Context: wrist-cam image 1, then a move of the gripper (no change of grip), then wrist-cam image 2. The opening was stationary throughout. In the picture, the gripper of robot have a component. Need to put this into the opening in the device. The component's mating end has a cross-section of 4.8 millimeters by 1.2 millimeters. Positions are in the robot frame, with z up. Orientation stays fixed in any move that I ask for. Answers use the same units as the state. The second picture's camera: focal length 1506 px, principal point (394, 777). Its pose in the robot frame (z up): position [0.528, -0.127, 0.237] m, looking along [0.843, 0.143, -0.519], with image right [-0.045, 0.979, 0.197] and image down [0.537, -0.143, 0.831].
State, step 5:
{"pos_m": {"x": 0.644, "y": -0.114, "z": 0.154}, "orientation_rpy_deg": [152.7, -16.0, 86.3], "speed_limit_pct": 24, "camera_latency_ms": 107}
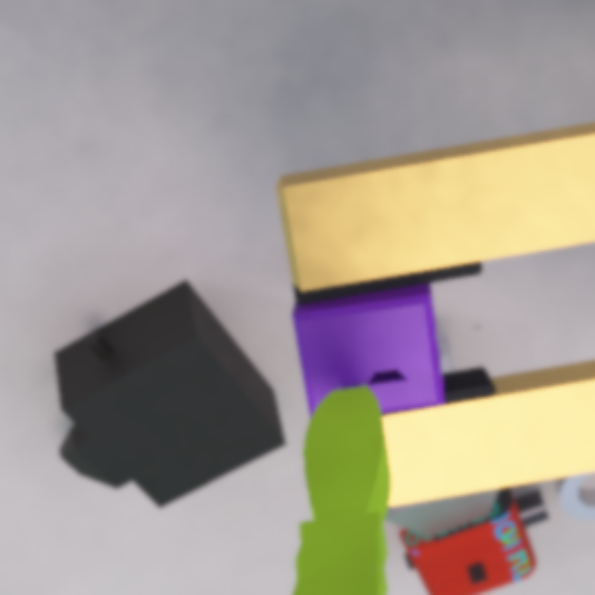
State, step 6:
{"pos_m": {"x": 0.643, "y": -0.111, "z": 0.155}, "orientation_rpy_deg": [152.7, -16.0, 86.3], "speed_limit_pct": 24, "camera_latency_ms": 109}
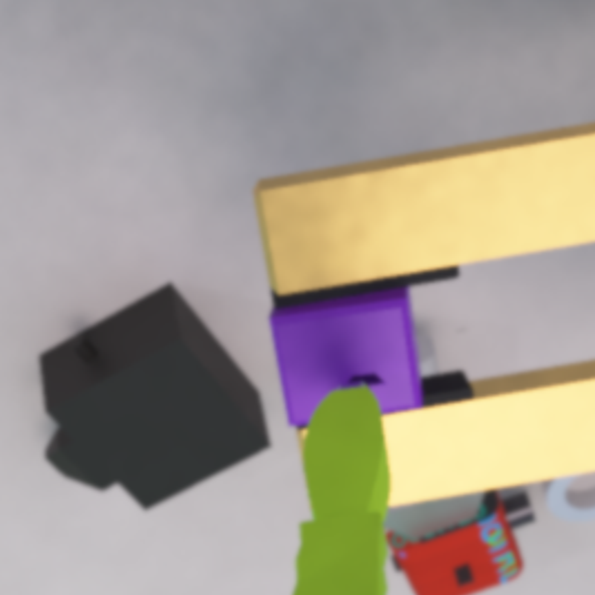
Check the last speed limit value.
24%

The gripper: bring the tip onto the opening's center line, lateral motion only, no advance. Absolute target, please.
{"x": 0.643, "y": -0.109, "z": 0.155}

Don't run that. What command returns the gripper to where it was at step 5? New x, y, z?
{"x": 0.644, "y": -0.114, "z": 0.154}
